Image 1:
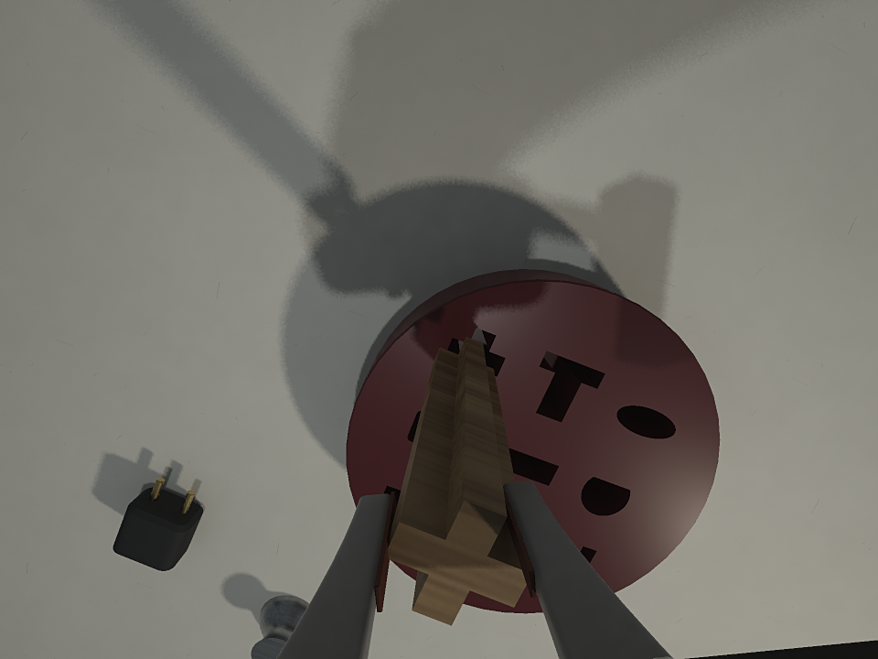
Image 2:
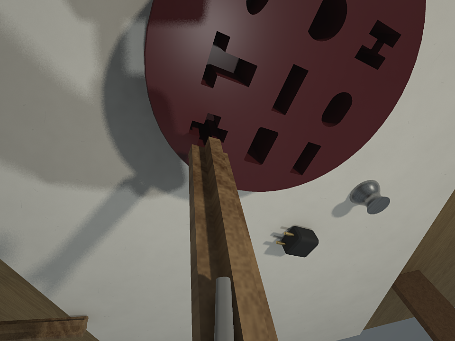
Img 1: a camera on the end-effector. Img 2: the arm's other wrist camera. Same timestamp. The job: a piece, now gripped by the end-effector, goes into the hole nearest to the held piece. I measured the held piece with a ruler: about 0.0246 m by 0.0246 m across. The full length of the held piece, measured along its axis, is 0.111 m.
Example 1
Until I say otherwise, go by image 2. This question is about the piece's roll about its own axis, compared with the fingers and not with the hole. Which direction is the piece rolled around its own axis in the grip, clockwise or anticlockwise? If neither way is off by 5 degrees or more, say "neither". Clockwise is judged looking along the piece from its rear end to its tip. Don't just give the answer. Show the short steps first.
Across its tip, its midline runs from [190, 149] to [225, 158]
Square in the fingers, that would run from [189, 156] to [226, 151]
So it's rolled about 26° clockwise
Answer: clockwise
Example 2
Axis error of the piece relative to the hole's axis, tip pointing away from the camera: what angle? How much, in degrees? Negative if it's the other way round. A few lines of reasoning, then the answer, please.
If it were straight, the piece would be seen about 31° from end-on
It's seen about 33° from end-on
Its rear end leans 33 - 31 = 2° further from the camera, so its tip points nearer to the camera
Answer: -2
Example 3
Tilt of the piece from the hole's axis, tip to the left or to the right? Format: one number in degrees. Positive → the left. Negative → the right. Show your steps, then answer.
Tip at [208, 153]
50 mm back along its center line: [216, 209]
If it were straight, that would be at [218, 205]
The difference has a component of 2.7 px to the left
At about 2.07 px/mm, that's 2.7 / 2.07 = 1.3 mm
Its rear end leans asin(1.3 / 50) = 1° that way, so its tip points to the right
Answer: -1
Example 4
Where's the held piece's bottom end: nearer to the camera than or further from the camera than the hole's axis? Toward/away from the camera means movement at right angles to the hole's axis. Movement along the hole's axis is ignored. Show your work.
Image 2: tip at [208, 153], hole at [208, 132]
Image 1: tip at [463, 366], hole at [475, 357]
Let g be the gap along the axis, d the offset away from image 2's camera, and s the offset to the right in image 2
s ≈ -3.3 mm
In image 2 it looks 13.6 mm out along the axis: 0.43 g + 0.9 d + 0.02 s = 13.6
In image 1 it looks -5.6 mm across the axis (right is positive): -1.0 d - 0.09 s = -5.6
Solving: g = 19.4 mm, d = 5.9 mm
Answer: further
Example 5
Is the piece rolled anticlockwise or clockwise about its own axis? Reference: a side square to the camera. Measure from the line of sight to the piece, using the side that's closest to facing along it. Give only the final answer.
clockwise
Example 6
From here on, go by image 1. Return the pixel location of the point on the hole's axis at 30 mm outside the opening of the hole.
[480, 380]
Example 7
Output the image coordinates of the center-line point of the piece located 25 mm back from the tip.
[462, 387]
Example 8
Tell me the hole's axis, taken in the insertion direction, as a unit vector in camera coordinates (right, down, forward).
[0.01, -0.25, 0.97]
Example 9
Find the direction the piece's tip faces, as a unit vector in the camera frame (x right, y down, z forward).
[0.06, -0.23, 0.97]
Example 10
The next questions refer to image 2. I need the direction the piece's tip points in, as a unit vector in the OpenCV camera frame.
[-0.15, -0.61, 0.78]
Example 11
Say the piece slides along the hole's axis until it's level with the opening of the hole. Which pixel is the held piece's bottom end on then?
[205, 140]
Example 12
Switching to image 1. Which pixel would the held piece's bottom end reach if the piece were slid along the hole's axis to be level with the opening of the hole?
[461, 352]
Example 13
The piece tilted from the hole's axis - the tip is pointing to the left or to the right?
right
